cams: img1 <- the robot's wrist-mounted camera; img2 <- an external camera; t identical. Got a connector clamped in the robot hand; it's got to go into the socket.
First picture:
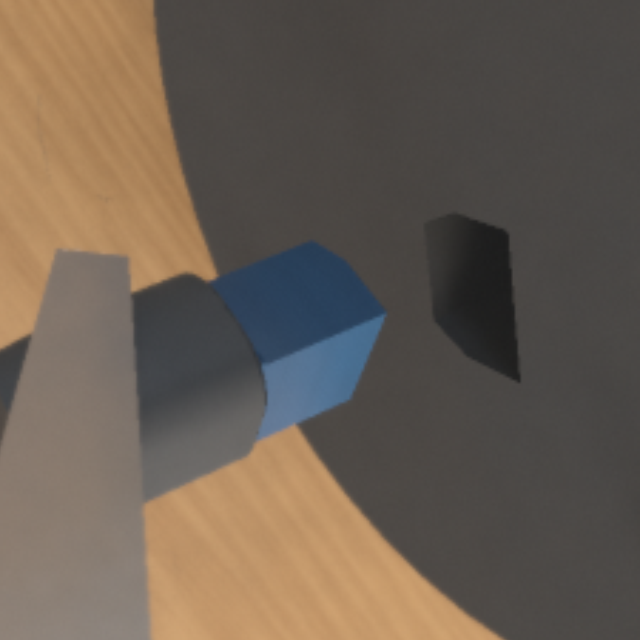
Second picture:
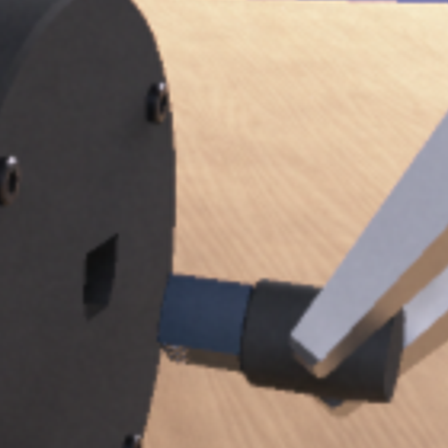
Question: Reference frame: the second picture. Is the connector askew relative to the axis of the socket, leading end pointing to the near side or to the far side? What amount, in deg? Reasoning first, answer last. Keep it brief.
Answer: If it were straight, the connector would be seen about 75° from end-on
It's seen about 76° from end-on
Its rear end leans 76 - 75 = 1° to the far side, so its leading end points to the near side
So: 1 degree to the near side
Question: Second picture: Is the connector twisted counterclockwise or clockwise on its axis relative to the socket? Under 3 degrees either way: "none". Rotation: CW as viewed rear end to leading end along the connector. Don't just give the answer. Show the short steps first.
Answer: Across its leading end, its midline runs from (162, 351) to (177, 287)
Matched to the socket, that would run from (167, 352) to (172, 286)
So it's rolled about 33° clockwise
So: clockwise
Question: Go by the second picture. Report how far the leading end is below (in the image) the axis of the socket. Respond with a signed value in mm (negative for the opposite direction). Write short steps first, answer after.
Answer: Leading end at (170, 319), socket at (99, 279)
Gap along the axis ≈ 10.9 mm
Pushed straight in, it lands at (97, 307)
Its miss has a component of 28.9 px toward the bottom of the picture
Scale that way ≈ 6.93 px/mm
Offset = 28.9 / 6.93 = 4.2 mm
So: 4.2
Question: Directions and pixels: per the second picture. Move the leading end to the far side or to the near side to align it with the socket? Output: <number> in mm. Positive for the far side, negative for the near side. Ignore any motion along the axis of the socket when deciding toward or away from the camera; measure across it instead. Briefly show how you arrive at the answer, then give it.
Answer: The second picture: leading end at (170, 319), socket at (99, 279)
The first picture: leading end at (336, 312), socket at (469, 289)
Let g be the gap along the axis, d the offset away from the second picture's camera, and s the offset downward in the second picture
s ≈ 4.2 mm
In the second picture it looks 10.7 mm out along the axis: 0.95 g + 0.3 d = 10.7
In the first picture it looks -2.4 mm across the axis (down is positive): 0.66 d - 0.75 s = -2.4
Solving: g = 10.9 mm, d = 1.1 mm
So: -1.1
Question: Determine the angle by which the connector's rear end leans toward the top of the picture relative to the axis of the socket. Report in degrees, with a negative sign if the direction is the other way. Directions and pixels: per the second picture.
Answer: 0
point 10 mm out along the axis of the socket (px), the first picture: (376, 327)
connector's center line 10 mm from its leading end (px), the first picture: (238, 354)
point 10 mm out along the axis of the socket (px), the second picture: (166, 289)
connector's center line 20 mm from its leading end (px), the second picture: (310, 340)
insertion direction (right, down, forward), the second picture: [-0.90, -0.15, 0.40]
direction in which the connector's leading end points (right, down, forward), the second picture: [-0.91, -0.14, 0.38]
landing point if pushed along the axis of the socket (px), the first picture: (435, 273)
